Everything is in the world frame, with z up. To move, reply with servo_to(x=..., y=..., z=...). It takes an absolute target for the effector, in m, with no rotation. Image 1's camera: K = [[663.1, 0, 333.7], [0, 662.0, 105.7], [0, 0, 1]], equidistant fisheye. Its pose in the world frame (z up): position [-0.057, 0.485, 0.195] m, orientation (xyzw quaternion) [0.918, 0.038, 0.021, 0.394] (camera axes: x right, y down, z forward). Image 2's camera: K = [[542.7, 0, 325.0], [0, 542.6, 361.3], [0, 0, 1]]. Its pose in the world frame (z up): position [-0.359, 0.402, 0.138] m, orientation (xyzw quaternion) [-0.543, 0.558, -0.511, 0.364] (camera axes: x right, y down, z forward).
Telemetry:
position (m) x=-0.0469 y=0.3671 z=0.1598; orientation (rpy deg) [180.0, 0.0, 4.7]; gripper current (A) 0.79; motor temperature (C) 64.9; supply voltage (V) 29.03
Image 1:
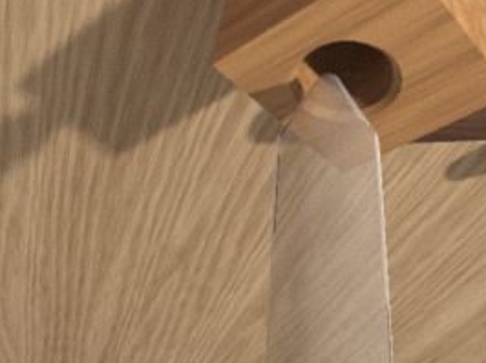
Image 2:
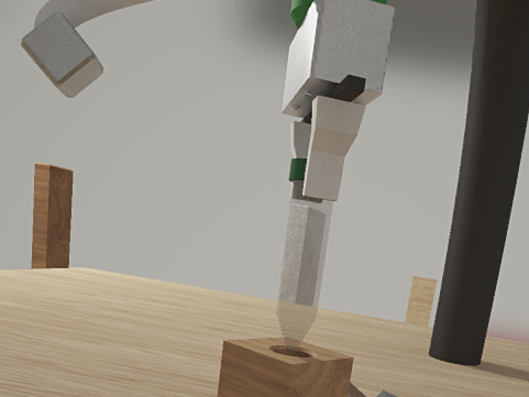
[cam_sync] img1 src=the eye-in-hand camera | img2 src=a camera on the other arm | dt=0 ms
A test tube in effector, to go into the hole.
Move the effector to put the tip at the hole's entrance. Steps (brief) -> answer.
Now at x=-0.0469 y=0.3671 z=0.1598
Move by x=0.0049 y=-0.0018 z=-0.0019
x: -0.0469 + 0.0049 = -0.0420
y: 0.3671 - 0.0018 = 0.3653
z: 0.1598 - 0.0019 = 0.1579
Answer: servo_to(x=-0.0420, y=0.3653, z=0.1579)

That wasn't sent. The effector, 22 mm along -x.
servo_to(x=-0.0689, y=0.3671, z=0.1598)
